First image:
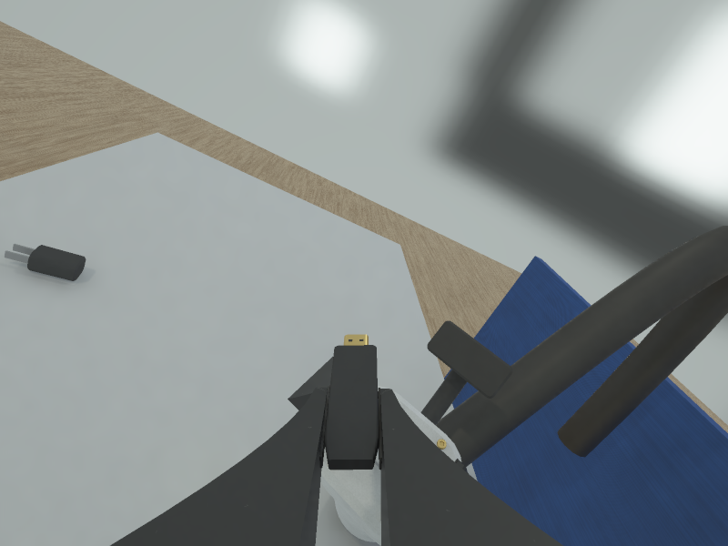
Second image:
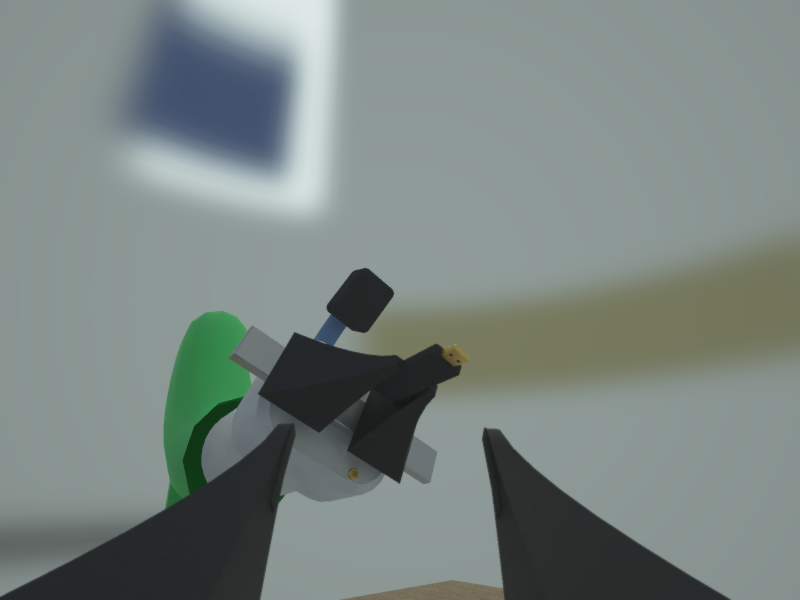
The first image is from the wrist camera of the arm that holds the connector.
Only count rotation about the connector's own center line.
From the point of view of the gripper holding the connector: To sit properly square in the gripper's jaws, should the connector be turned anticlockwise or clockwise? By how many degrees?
3.1° clockwise
